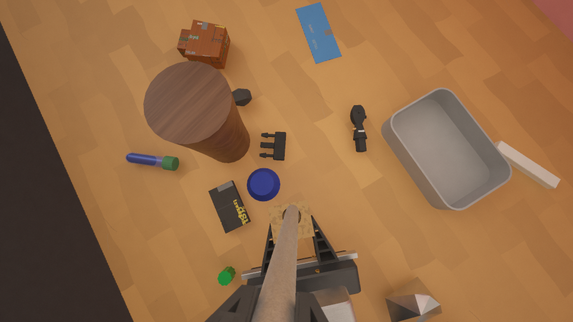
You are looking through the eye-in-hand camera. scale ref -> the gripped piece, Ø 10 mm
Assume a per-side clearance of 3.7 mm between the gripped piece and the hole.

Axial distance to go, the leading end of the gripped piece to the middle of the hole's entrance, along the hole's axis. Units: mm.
Hard to tell when looking along the axis: roughly 23 to 46 mm. A side view would settle it.
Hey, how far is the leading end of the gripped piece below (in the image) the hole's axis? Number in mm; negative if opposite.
-5
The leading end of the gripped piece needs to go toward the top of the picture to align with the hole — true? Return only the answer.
No
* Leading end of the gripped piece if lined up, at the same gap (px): (291, 217)
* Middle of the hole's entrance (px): (291, 216)
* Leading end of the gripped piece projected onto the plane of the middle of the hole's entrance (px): (292, 211)
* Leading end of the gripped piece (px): (292, 210)
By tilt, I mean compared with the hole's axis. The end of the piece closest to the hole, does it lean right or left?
It leans right.
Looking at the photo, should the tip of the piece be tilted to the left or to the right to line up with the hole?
To the left.
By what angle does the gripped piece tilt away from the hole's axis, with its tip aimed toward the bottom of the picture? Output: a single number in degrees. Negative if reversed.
-12
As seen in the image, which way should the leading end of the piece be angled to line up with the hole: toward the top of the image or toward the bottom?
bottom
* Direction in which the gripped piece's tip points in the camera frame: [0.06, 0.02, 1.00]
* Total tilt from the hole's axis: 12 deg
